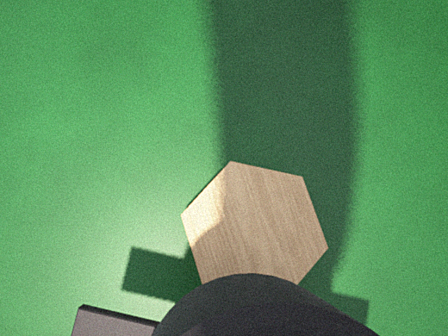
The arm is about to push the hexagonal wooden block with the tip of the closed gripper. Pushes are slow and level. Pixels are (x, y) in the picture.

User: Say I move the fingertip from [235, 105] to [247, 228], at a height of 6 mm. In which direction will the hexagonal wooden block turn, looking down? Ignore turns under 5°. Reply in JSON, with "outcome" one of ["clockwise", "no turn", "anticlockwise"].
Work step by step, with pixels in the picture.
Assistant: In the picture, it goes mostly down.
The center of mass is at [249, 230].
The push's line passes through the center of mass.
Pushing down, through the center of mass, slides it with almost no turn.
Answer: {"outcome": "no turn"}
